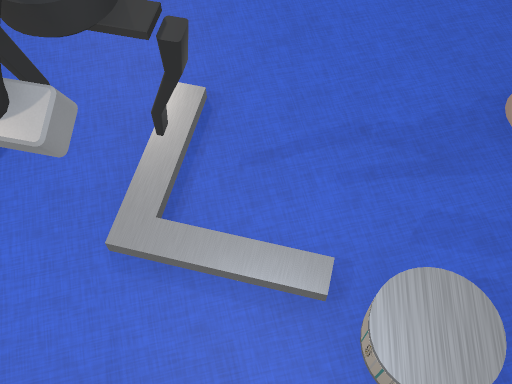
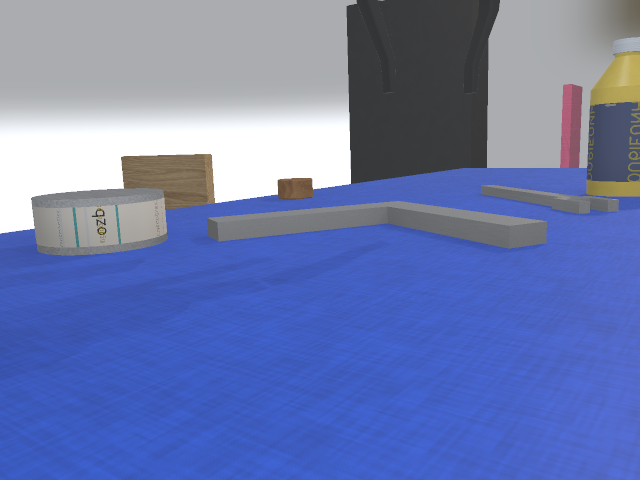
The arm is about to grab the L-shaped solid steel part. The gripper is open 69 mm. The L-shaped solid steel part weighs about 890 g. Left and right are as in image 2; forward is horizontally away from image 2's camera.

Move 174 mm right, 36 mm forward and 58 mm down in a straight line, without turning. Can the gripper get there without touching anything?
Yes.
